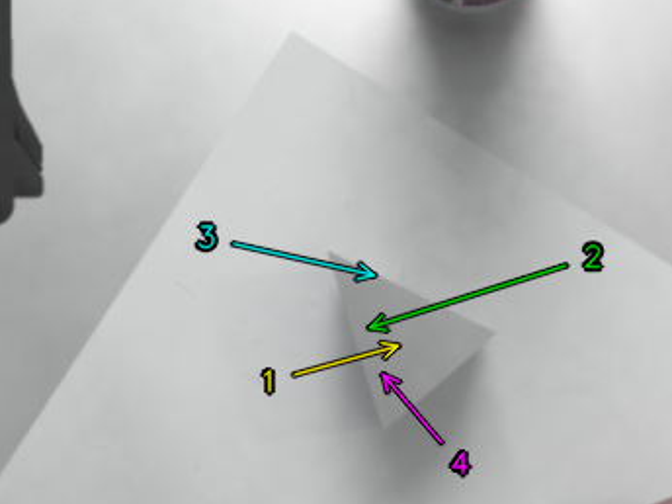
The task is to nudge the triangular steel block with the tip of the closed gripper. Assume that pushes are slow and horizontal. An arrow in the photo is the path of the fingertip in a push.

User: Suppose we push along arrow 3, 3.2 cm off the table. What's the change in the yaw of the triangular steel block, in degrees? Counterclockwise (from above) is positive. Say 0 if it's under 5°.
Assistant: -35
